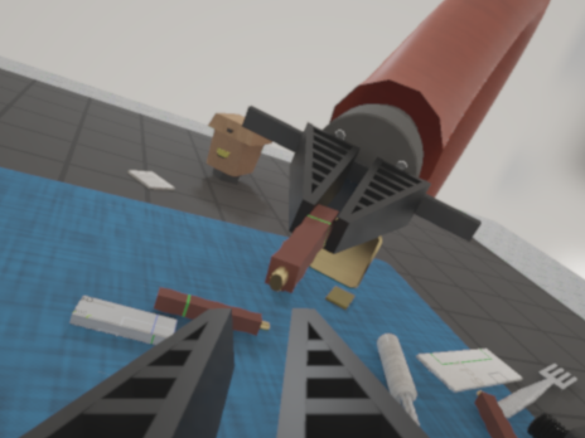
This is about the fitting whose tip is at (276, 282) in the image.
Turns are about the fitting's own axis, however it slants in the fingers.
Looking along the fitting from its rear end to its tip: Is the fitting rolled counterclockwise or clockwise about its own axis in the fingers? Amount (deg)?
8 deg clockwise
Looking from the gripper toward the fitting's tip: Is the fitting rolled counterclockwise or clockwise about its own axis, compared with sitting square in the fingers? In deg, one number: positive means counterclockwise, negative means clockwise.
-8
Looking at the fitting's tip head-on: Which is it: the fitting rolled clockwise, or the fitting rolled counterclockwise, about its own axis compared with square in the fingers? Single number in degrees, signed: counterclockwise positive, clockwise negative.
8
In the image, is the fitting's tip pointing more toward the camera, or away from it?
toward
